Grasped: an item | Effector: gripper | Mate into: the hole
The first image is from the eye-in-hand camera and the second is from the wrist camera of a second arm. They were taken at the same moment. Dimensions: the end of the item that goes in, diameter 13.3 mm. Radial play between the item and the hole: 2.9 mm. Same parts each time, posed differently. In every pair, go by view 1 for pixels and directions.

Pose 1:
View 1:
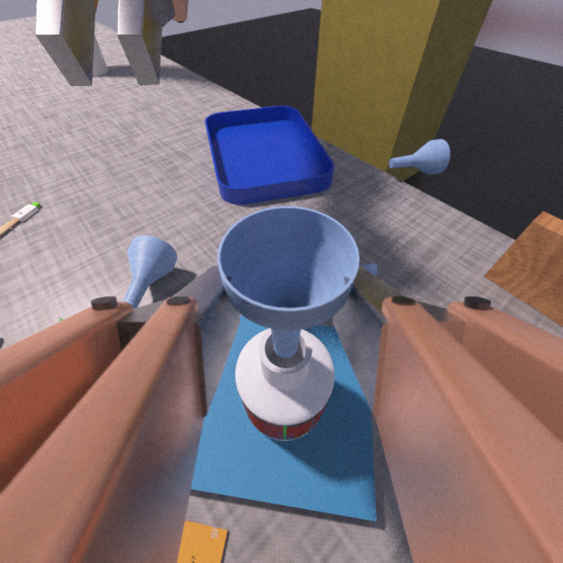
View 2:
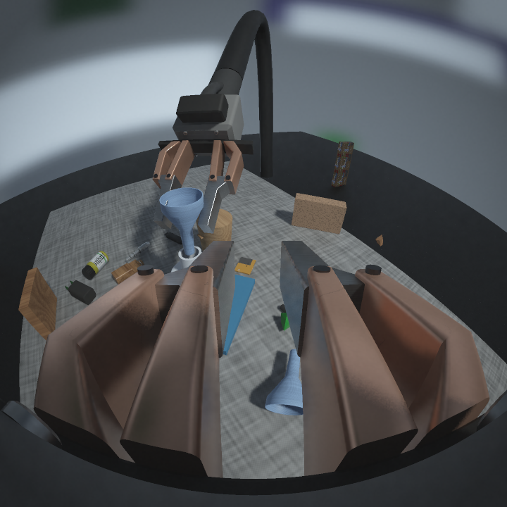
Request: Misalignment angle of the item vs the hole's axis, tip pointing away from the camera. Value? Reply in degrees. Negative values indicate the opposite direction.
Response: 0.0
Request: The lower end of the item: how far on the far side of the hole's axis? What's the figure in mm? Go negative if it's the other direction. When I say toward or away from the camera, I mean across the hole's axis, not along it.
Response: 0.0
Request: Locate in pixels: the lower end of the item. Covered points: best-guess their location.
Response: (285, 347)
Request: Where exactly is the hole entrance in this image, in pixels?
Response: (285, 347)

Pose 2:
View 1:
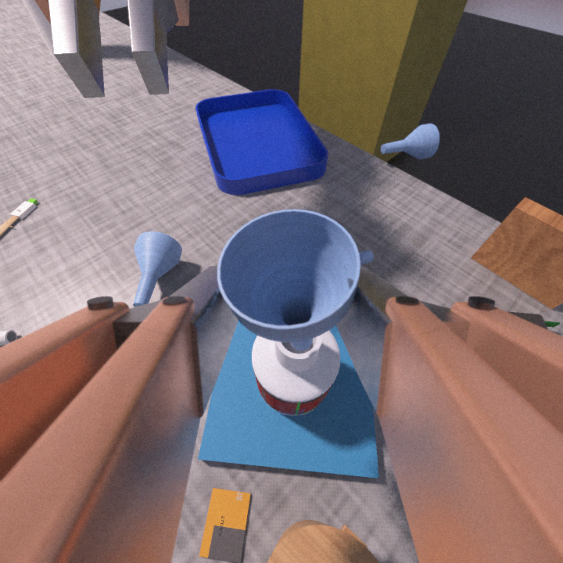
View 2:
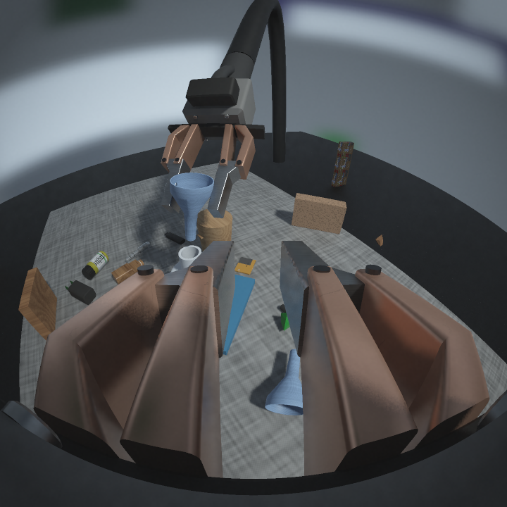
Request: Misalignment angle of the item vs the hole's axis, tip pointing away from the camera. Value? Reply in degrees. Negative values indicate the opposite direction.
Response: 3.7
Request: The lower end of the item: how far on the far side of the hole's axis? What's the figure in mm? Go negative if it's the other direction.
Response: -7.3
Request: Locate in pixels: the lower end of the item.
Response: (301, 339)
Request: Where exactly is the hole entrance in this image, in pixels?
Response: (298, 335)

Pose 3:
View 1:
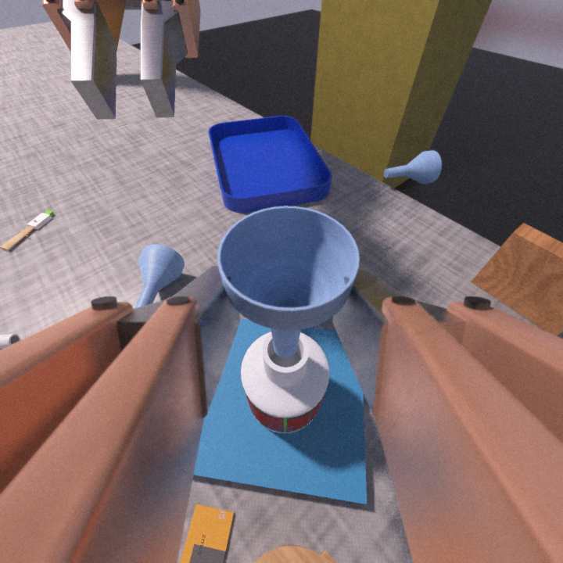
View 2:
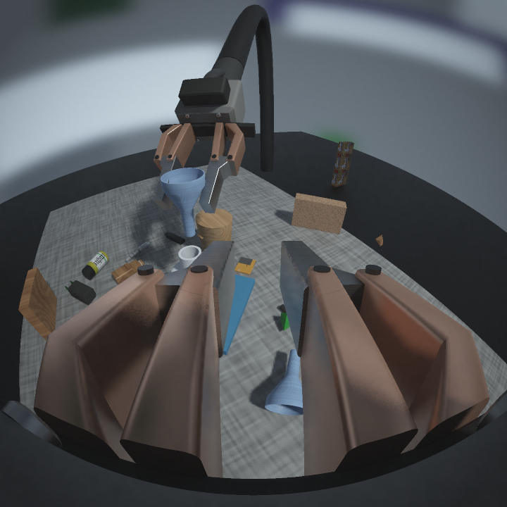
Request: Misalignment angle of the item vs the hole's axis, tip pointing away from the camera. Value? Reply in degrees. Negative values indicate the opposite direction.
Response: -0.1
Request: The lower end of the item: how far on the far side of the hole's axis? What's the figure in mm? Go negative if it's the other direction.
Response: -7.2
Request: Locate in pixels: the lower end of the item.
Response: (285, 347)
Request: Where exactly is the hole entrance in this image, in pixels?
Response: (285, 349)

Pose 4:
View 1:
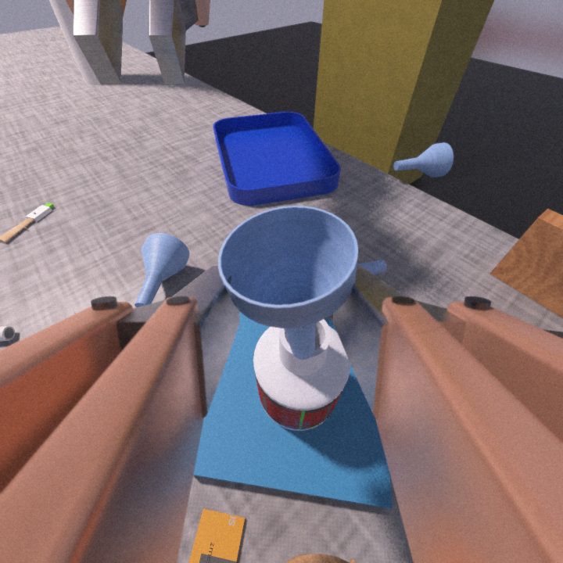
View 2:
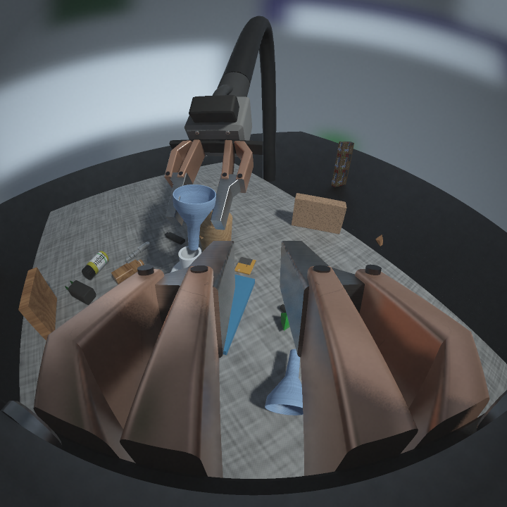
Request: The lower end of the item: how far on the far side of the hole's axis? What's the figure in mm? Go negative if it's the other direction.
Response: -8.4
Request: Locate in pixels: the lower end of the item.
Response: (303, 348)
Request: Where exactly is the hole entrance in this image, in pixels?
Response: (304, 333)

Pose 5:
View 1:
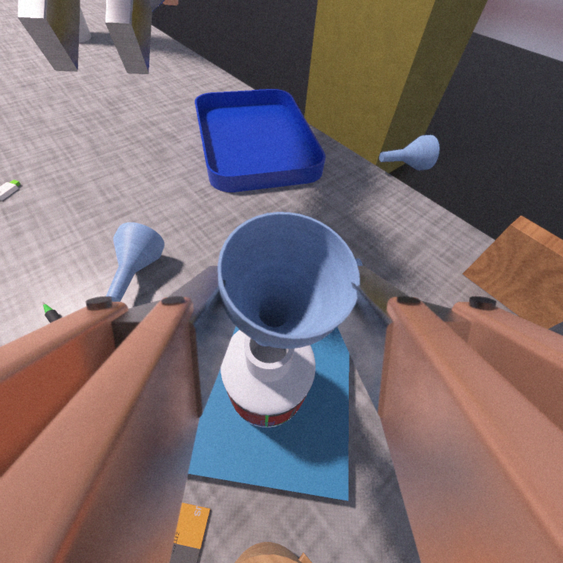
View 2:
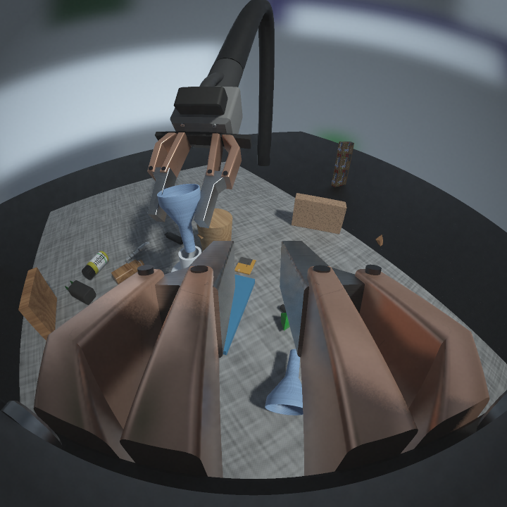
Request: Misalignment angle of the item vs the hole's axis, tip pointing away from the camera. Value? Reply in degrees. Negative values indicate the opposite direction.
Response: 6.8
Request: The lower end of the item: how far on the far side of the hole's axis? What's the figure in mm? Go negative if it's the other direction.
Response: 2.0
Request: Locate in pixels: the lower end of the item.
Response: (265, 335)
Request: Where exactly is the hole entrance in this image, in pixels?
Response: (269, 343)

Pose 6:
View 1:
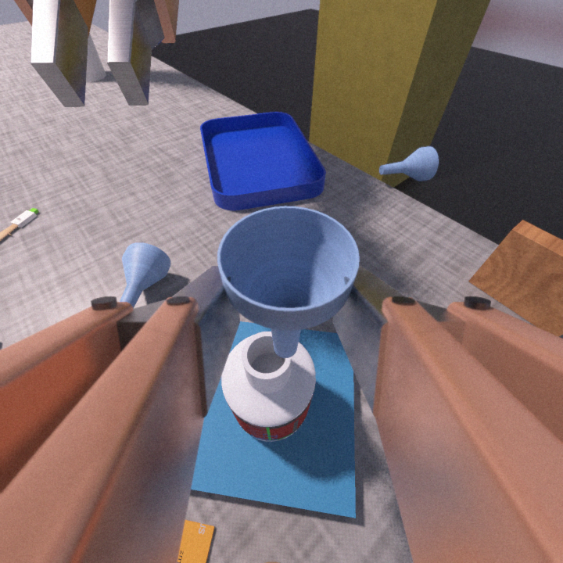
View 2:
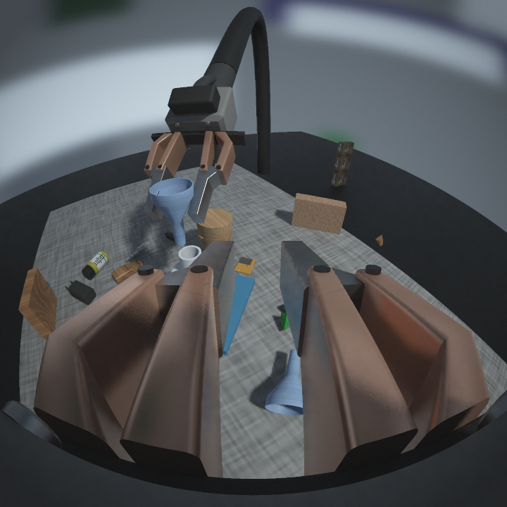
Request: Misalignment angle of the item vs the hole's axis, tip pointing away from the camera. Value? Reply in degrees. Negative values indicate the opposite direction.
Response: 0.0
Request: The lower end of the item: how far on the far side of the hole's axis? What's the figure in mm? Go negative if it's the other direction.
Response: -1.5
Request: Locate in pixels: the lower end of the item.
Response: (285, 347)
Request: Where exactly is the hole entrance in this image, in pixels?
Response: (266, 354)
